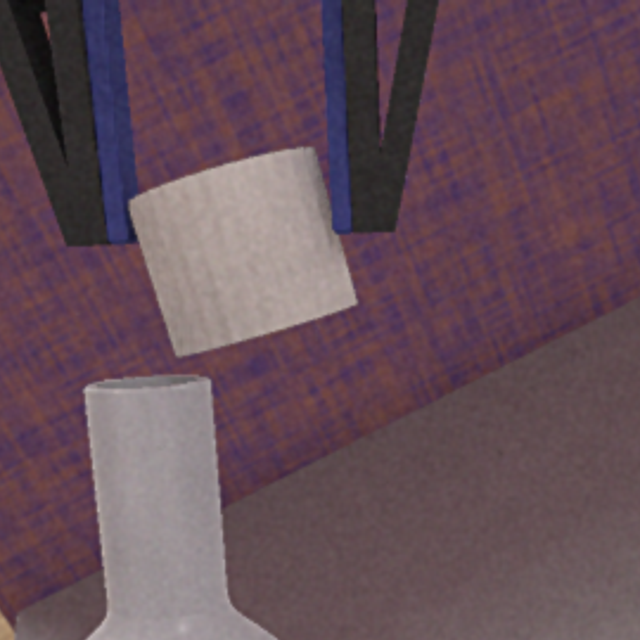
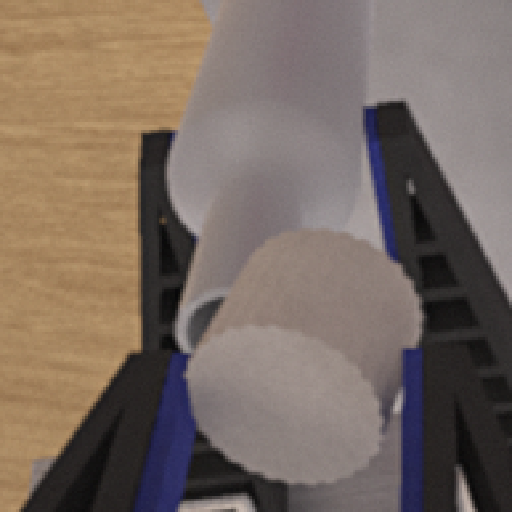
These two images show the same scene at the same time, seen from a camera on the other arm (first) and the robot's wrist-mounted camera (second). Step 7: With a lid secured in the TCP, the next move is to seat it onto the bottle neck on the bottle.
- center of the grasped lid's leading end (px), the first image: [266, 329]
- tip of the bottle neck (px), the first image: [147, 382]
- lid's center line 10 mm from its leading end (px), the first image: [232, 215]
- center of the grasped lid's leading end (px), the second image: [331, 305]
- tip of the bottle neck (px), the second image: [233, 333]
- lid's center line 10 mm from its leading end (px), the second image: [295, 380]
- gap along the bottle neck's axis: 3.6 mm
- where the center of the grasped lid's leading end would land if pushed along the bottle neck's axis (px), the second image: [333, 280]
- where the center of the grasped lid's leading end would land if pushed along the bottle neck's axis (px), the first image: [269, 370]

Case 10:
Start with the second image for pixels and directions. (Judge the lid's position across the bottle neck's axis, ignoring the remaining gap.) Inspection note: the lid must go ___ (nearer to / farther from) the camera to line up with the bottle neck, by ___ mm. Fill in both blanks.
Farther from, 7.6 mm

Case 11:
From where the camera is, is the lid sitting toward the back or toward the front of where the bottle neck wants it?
front

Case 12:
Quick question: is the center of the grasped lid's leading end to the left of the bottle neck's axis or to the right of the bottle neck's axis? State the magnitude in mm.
right, 8.4 mm

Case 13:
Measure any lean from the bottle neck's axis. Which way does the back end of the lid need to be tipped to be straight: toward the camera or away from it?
The back end needs to be tipped toward the camera.

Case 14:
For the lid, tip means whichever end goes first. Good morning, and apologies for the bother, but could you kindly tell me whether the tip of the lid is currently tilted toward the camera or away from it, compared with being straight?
Toward

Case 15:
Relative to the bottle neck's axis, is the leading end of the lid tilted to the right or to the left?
right

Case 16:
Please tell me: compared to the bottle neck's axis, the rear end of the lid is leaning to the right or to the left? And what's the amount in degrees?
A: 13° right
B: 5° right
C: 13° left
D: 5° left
C

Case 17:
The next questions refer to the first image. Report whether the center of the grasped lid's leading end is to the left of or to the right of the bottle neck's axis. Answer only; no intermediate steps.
right

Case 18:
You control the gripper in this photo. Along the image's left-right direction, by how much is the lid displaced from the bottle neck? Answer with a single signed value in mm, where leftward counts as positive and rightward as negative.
-10.5 mm

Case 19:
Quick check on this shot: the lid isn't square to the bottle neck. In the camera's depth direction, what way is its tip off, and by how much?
Toward the camera, 2°

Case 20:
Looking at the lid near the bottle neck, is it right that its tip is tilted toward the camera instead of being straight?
Yes
